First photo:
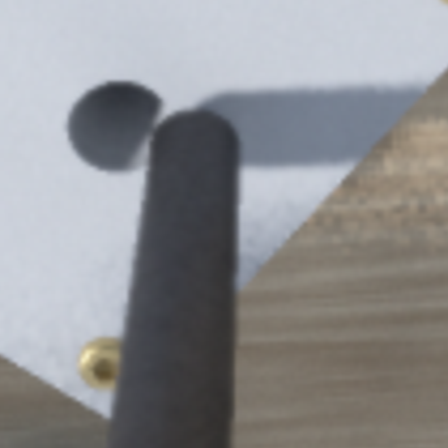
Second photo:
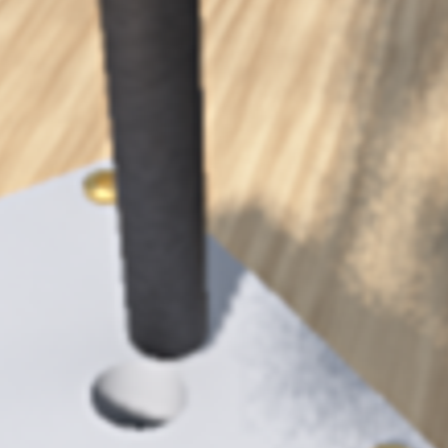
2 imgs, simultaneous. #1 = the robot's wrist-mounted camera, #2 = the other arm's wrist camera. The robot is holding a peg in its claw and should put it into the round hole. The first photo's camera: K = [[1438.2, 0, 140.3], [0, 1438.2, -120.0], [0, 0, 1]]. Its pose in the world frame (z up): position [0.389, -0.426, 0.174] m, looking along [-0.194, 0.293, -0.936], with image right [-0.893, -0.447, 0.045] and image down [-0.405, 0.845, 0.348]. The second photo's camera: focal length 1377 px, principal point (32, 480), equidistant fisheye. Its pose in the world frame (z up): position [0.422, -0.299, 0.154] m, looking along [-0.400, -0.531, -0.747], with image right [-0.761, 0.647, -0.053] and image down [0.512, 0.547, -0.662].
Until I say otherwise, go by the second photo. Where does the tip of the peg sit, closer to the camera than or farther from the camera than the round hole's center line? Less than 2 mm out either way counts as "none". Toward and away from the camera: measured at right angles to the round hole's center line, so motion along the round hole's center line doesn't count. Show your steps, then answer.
The second photo: tip at (167, 335), round hole at (138, 395)
The first photo: tip at (196, 144), round hole at (119, 127)
Let g be the gap along the axis, d the offset away from the second photo's camera, and s the offset to the right in the second photo
s ≈ 2.8 mm
In the second photo it looks 5.9 mm out along the axis: 0.71 g + 0.71 d - 0.01 s = 5.9
In the first photo it looks 6.7 mm across the axis (right is positive): 0.96 d + 0.28 s = 6.7
Solving: g = 2.2 mm, d = 6.2 mm
So: farther
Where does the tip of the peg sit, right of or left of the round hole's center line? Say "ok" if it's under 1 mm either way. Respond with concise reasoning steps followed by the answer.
Tip at (167, 335), round hole at (138, 395)
Gap along the axis ≈ 2.2 mm
Pushed straight in, it lands at (167, 351)
Its miss has a component of 28.3 px right
Scale that way ≈ 10.15 px/mm
Offset = 28.3 / 10.15 = 2.8 mm
So: right
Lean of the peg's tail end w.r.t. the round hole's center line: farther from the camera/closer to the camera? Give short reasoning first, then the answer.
Tip at (167, 335)
30 mm back along its center line: (155, 100)
If it were straight, that would be at (171, 76)
The difference has a component of 22.1 px closer to the camera
At about 6.28 px/mm, that's 22.1 / 6.28 = 3.5 mm
Its tail end leans asin(3.5 / 30) = 7° that way, so its tip points farther from the camera
So: closer
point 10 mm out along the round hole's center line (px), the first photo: (123, 188)
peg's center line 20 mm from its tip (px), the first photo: (184, 278)
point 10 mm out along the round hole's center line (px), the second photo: (138, 318)
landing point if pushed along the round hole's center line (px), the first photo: (194, 131)
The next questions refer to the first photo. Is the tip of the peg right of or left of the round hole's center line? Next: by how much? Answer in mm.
6.7 mm right
